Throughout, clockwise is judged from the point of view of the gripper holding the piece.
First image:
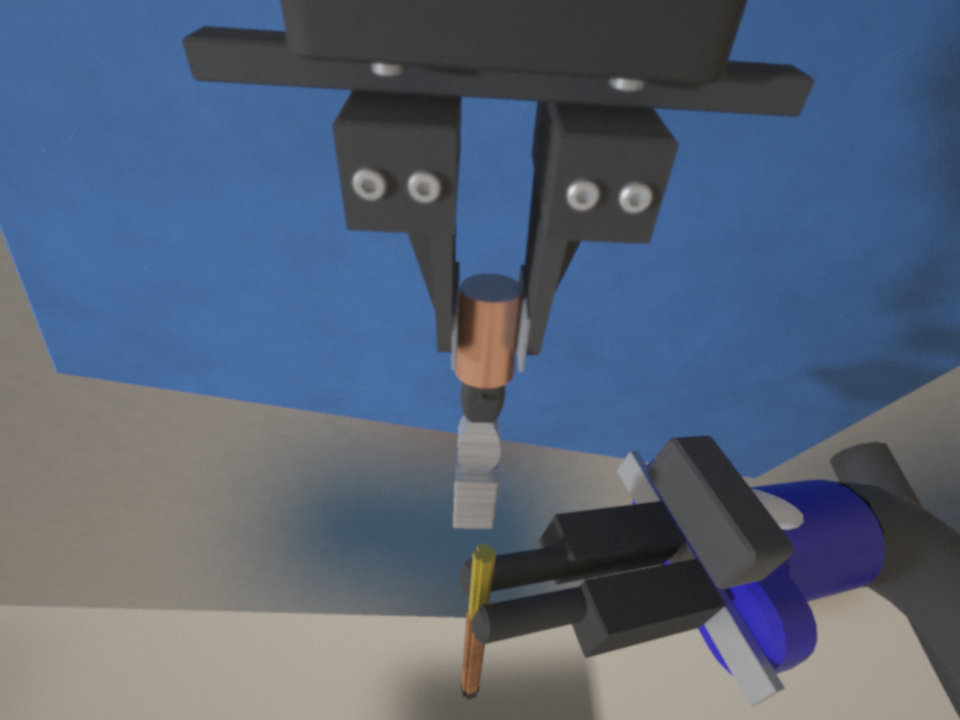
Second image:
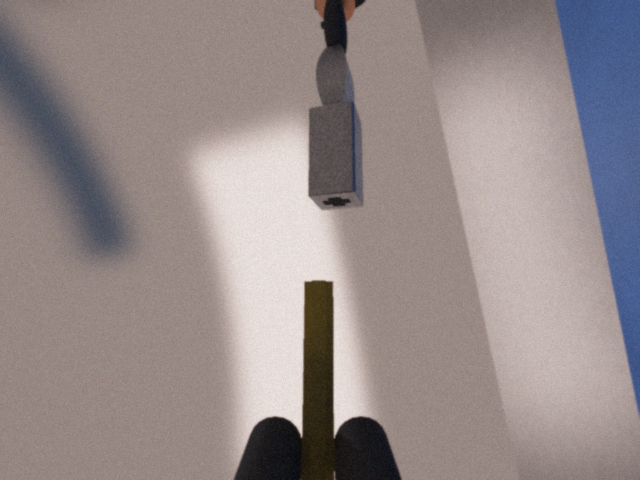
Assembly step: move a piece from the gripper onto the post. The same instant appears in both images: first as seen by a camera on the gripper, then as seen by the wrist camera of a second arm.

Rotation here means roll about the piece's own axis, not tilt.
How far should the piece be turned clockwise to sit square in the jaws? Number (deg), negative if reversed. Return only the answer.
0
